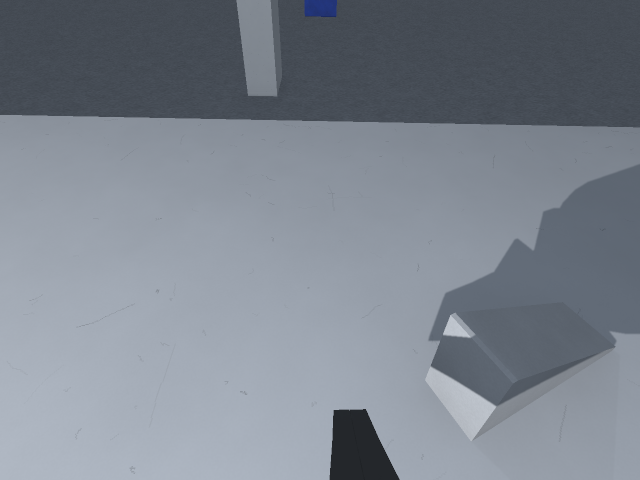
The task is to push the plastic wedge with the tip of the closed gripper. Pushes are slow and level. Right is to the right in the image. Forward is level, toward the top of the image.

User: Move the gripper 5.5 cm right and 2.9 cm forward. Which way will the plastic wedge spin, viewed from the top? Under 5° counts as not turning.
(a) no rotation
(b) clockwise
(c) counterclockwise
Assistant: a

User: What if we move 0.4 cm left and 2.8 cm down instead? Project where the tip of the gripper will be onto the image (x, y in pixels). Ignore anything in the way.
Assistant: [331, 461]

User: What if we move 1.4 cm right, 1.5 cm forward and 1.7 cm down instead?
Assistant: [386, 403]
